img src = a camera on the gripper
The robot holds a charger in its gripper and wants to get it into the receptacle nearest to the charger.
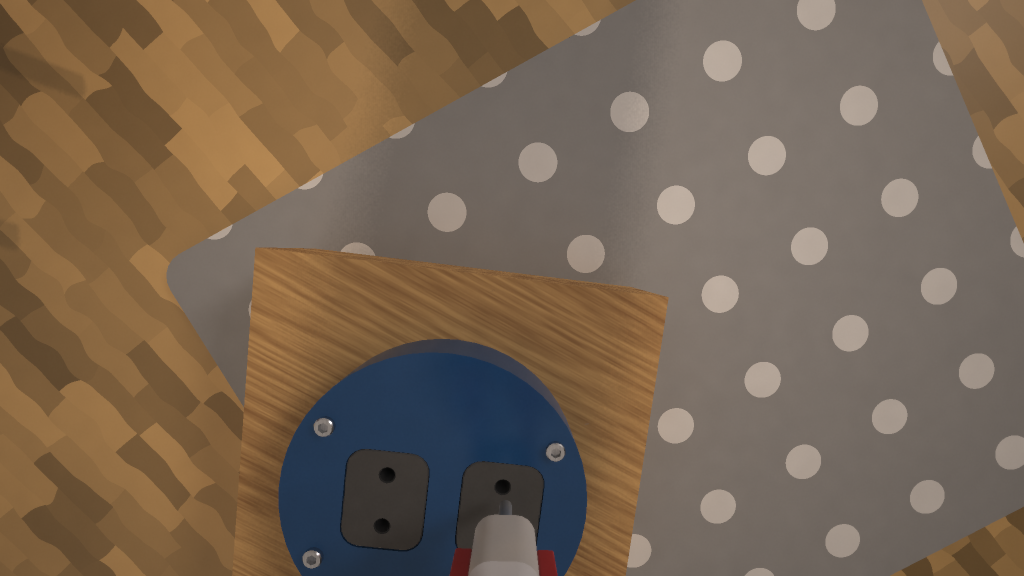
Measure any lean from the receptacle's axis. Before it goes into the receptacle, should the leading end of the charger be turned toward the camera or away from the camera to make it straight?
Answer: toward
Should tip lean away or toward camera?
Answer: toward
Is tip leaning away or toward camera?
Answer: away
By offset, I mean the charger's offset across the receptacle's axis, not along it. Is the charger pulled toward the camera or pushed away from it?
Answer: pushed
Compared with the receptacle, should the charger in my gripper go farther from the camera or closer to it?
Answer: It should go closer to the camera.
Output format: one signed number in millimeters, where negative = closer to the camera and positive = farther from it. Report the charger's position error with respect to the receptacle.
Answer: 3
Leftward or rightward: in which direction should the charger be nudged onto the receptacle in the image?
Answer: Leftward
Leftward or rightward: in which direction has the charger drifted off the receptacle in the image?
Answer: Rightward
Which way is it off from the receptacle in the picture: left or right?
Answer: Right
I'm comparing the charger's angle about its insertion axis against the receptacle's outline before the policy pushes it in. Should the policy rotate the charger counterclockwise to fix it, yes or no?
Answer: No.
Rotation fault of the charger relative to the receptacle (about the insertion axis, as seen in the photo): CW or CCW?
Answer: CCW
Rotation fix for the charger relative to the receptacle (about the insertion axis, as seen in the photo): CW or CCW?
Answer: CW
